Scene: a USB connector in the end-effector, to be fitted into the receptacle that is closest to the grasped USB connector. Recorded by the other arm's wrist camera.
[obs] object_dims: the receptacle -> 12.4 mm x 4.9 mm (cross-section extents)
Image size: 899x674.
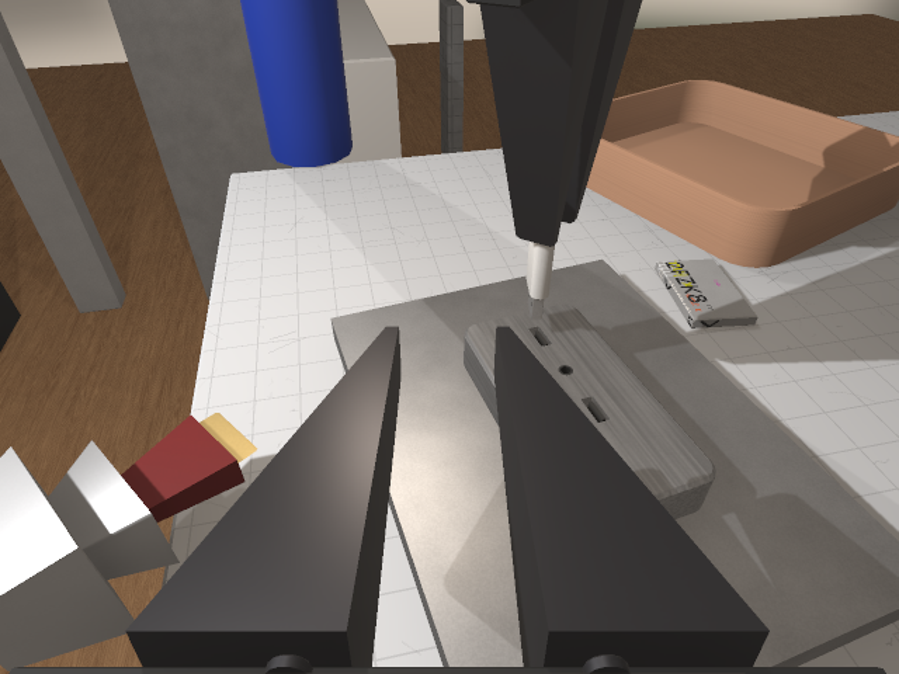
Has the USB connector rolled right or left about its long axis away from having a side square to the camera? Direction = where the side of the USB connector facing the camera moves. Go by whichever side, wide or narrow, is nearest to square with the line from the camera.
Right
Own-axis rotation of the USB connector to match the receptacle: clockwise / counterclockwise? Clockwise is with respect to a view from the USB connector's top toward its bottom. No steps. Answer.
Counterclockwise
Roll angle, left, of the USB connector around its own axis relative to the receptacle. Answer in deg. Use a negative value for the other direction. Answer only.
19
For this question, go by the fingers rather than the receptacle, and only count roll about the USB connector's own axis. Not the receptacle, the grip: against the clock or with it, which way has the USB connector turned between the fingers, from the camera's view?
against
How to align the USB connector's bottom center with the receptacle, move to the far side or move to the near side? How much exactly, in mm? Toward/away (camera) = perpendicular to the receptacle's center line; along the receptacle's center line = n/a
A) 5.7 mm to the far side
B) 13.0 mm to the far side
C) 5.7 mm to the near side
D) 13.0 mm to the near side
C
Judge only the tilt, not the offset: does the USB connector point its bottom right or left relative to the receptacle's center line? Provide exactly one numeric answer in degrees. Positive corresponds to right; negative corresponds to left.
0
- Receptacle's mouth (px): [540, 336]
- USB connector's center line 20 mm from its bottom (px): [538, 270]
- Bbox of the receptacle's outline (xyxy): [528, 326, 552, 346]
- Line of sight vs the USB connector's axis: 53 degrees
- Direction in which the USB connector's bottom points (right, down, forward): [0.01, 0.76, 0.65]
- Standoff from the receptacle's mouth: 8.7 mm
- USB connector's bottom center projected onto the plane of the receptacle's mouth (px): [532, 327]
